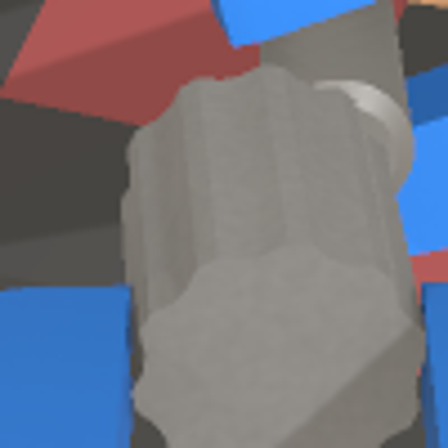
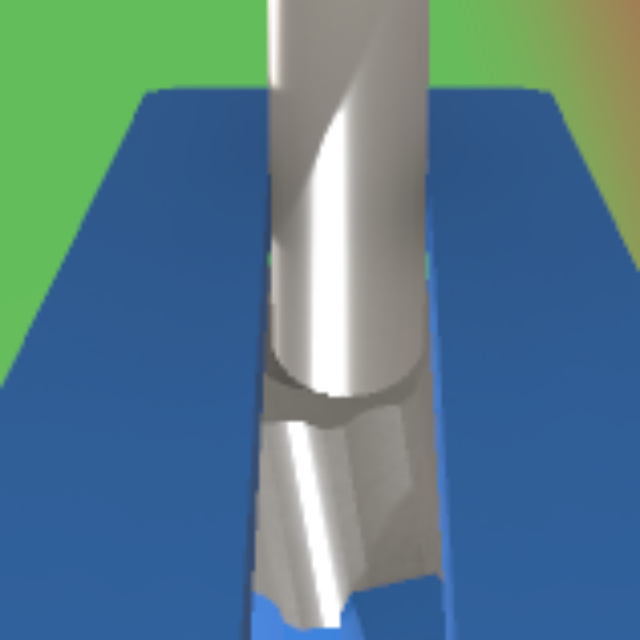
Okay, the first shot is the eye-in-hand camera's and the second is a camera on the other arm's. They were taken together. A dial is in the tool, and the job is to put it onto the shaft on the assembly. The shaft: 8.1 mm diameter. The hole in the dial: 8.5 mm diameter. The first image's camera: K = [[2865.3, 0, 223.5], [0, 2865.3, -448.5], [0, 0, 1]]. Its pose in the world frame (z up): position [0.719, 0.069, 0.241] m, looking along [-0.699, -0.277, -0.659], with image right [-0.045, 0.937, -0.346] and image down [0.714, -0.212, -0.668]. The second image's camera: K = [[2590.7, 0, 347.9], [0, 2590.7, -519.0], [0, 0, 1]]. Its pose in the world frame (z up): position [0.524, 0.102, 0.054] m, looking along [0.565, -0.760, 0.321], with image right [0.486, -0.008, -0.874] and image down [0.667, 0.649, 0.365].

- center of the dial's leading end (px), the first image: (255, 183)
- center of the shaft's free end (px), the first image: (339, 158)
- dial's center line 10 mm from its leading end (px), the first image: (270, 296)
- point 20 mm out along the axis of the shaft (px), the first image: (359, 351)
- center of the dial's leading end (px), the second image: (323, 333)
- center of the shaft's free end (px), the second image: (348, 351)
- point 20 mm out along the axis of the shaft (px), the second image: (348, 603)
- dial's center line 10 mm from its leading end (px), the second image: (345, 462)
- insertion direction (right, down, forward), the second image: [0.00, -0.89, -0.46]
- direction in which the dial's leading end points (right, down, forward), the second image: [-0.12, -0.89, -0.44]
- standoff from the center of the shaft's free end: 3.2 mm
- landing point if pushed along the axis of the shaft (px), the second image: (323, 291)
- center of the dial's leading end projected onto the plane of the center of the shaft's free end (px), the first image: (254, 156)
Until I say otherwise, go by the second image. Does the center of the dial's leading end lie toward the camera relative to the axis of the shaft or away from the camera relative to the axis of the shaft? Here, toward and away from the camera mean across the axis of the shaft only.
away
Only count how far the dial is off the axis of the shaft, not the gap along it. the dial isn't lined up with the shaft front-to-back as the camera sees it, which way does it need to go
forward, toward the camera
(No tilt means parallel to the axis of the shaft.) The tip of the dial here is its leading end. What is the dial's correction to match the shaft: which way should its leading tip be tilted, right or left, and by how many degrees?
Right, 6.9 degrees
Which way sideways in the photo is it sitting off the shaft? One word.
left
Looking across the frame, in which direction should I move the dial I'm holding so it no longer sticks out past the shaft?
To the right.
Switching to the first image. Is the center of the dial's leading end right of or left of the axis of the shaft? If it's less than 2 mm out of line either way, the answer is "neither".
left
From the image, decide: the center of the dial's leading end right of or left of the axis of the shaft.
left
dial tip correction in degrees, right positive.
3.0
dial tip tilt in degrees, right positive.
-3.0
